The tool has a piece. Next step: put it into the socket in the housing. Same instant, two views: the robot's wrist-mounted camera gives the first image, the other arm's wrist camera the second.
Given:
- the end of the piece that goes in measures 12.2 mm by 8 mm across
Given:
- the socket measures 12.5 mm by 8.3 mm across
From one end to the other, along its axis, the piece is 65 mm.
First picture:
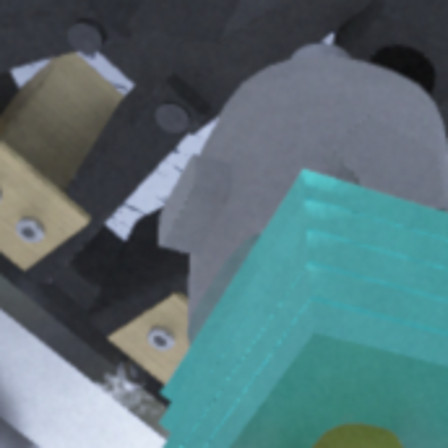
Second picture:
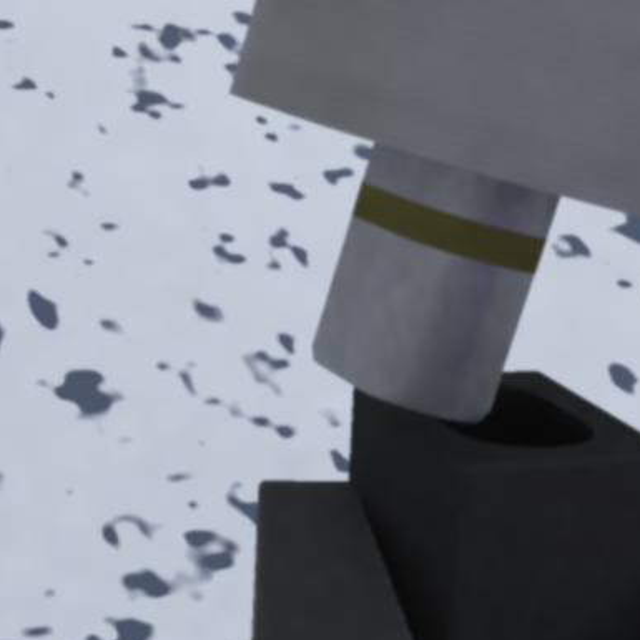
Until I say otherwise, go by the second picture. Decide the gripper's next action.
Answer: Swing the piece's rear end 14 degrees left and 8 degrees toward the camera, pivoting on its tip. Turn it 7 degrees clockwise, as seen from its rear end. Move the piece 0.0062 m right and 0.0063 m away from the camera. Then guide it straight in.
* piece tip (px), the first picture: (312, 81)
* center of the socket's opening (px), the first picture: (389, 89)
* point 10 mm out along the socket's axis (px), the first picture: (377, 137)
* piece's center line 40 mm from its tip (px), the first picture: (333, 373)
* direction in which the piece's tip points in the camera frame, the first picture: [-0.06, -0.64, 0.77]
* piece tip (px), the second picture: (395, 387)
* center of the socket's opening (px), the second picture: (504, 413)
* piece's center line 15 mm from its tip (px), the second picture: (480, 120)
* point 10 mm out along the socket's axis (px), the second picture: (518, 244)
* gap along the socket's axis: 0.0030 m
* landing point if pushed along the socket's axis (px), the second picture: (391, 438)
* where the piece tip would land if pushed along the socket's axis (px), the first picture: (317, 68)

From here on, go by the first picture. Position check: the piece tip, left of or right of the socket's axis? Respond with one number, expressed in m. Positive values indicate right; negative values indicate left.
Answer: -0.0088

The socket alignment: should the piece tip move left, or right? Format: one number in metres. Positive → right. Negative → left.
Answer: +0.0088
